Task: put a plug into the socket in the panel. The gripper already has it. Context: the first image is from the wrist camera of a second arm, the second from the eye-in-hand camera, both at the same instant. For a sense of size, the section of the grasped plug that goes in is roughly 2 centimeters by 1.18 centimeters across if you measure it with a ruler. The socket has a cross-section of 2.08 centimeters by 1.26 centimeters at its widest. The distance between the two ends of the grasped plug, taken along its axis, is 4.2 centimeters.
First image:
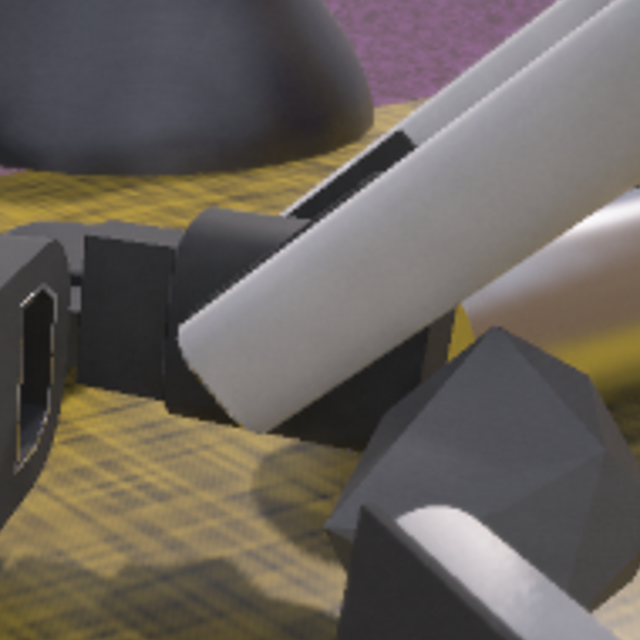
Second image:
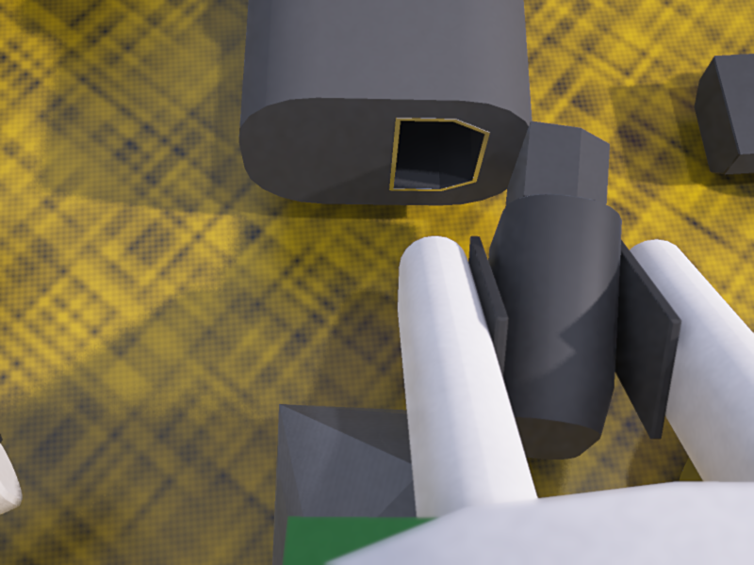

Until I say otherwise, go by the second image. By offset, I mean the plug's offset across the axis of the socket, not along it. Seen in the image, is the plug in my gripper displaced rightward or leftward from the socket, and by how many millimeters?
Rightward, 17.9 mm
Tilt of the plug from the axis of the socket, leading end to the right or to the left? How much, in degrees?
8 deg right
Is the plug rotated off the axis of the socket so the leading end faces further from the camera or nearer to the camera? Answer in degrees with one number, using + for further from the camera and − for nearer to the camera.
1
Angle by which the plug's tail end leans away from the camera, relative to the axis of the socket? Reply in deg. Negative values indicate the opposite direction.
-1
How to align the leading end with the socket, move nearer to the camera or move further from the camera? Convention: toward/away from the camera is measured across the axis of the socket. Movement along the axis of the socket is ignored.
further
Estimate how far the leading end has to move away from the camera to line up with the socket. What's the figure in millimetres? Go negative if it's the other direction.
1.0
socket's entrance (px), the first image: (36, 371)
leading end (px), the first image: (97, 297)
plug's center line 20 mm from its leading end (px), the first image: (249, 322)
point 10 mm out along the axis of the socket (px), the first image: (116, 382)
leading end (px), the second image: (557, 161)
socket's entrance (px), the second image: (437, 157)
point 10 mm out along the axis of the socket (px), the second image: (439, 216)
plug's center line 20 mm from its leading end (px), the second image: (548, 284)
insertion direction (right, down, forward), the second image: [0.00, -0.93, 0.37]
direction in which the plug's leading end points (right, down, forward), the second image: [0.14, -0.92, 0.37]
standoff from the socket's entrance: 2.7 mm
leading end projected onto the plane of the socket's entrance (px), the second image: (556, 145)
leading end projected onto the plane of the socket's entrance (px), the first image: (77, 295)
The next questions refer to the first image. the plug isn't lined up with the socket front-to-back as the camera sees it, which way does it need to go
forward, toward the camera
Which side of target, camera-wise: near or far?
Far.
